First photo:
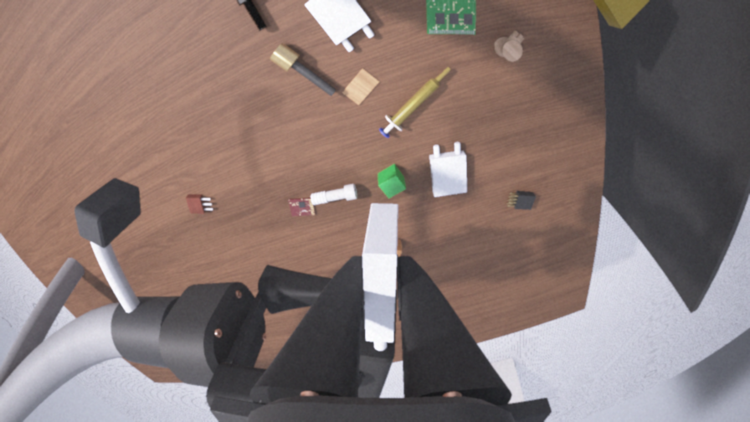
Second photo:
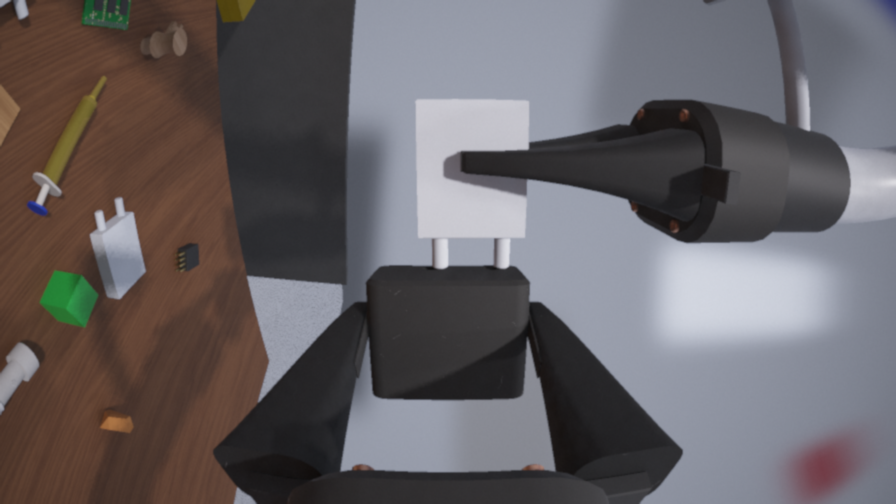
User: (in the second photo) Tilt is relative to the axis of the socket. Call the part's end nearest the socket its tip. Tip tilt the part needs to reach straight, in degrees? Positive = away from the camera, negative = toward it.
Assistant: -9.5°

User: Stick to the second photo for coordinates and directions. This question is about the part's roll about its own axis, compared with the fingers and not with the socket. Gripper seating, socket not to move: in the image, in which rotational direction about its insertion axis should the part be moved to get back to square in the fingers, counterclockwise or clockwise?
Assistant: Counterclockwise

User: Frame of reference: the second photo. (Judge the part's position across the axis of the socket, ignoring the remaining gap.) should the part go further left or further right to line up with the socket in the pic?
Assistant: further left

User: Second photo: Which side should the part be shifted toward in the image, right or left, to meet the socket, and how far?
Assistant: Left, 3.4 mm
